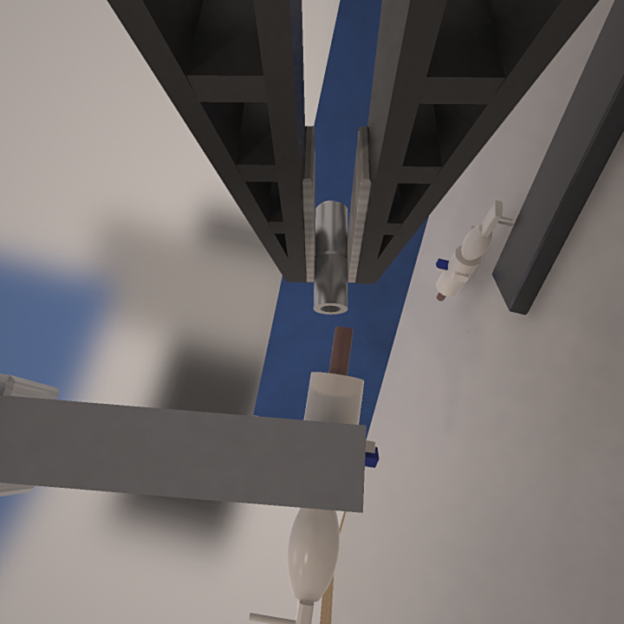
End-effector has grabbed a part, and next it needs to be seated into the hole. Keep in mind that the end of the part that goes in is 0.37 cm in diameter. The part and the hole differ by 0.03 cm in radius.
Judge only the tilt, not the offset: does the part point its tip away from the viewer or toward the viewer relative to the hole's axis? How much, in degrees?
5° toward
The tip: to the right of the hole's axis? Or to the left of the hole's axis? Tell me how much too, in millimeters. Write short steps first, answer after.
Tip at (344, 328), hole at (330, 309)
Gap along the axis ≈ 4.2 mm
Pushed straight in, it lands at (344, 309)
Its miss has a component of 13.7 px to the right
Scale that way ≈ 4.87 px/mm
Offset = 13.7 / 4.87 = 2.8 mm
=> 2.8 mm right
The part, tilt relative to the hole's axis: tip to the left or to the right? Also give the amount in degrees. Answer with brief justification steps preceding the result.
Tip at (344, 328)
50 mm back along its center line: (305, 603)
If it were straight, that would be at (344, 618)
The difference has a component of 39.5 px to the left
At about 5.85 px/mm, that's 39.5 / 5.85 = 6.8 mm
Its rear end leans asin(6.8 / 50) = 8° that way, so its tip points to the right
=> 8° right
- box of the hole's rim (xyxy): [320, 305, 340, 312]
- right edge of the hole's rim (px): (340, 309)
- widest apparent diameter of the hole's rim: 20 px
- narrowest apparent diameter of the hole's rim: 7 px
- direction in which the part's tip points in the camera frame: [0.15, -0.96, 0.22]
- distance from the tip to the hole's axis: 2.8 mm
